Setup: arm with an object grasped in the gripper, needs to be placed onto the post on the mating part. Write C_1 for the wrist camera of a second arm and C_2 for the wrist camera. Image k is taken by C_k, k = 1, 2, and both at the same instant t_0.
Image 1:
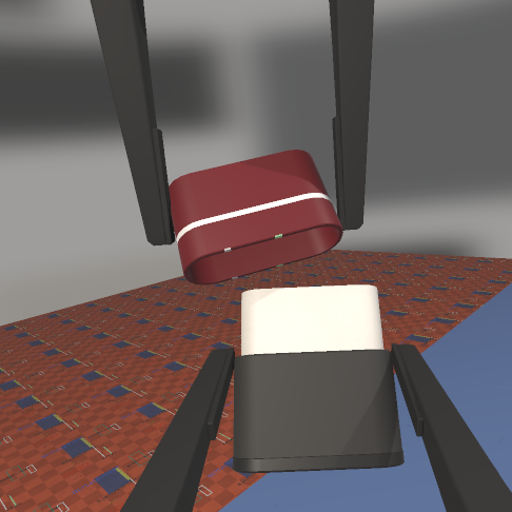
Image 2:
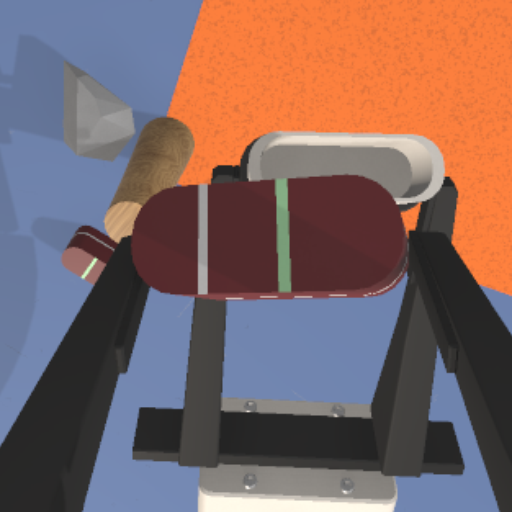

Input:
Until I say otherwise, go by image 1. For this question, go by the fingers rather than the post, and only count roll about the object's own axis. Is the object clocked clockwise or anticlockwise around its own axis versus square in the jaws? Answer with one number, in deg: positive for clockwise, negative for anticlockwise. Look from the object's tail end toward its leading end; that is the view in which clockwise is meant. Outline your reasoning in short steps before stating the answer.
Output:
Across its leading end, its midline runs from (184, 277) to (342, 235)
Square in the fingers, that would run from (185, 277) to (342, 234)
So it's rolled about 0°
=> 0
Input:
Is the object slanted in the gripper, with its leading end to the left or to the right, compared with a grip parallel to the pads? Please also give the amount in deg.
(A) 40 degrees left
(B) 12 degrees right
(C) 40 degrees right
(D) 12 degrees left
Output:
B
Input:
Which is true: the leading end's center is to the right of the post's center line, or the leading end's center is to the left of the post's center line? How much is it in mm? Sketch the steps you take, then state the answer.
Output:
Leading end at (266, 255), post at (309, 292)
Gap along the axis ≈ 7.7 mm
Pushed straight on, it lands at (266, 278)
Its miss has a component of 42.0 px to the left
Scale that way ≈ 2.94 px/mm
Offset = 42.0 / 2.94 = 14.3 mm
=> Left, 14.3 mm
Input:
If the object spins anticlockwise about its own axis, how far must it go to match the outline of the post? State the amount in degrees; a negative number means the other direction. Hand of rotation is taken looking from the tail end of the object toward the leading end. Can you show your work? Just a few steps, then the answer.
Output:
Across its leading end, its midline runs from (184, 277) to (342, 235)
Matched to the post, that would run from (186, 279) to (343, 232)
So it's rolled about 3° anticlockwise
=> -3
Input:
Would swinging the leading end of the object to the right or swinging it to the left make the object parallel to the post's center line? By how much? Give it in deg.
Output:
Left, 15 degrees
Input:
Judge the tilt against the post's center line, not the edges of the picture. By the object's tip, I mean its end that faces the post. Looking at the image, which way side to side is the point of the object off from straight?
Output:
Right
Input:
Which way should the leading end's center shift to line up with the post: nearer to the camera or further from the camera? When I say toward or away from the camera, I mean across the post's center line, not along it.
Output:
Further
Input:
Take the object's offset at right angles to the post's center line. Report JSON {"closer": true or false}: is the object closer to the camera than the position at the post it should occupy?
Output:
{"closer": true}
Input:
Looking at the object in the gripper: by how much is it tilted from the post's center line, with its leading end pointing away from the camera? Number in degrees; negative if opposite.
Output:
-8
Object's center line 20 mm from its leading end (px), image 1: (250, 206)
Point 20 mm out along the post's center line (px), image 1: (306, 241)
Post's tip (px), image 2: (346, 166)
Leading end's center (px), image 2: (292, 251)
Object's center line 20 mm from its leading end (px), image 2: (273, 241)
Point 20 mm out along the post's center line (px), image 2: (360, 159)
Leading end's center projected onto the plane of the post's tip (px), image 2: (290, 250)
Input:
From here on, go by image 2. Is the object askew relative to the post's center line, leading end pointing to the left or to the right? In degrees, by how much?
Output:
Right, 15 degrees
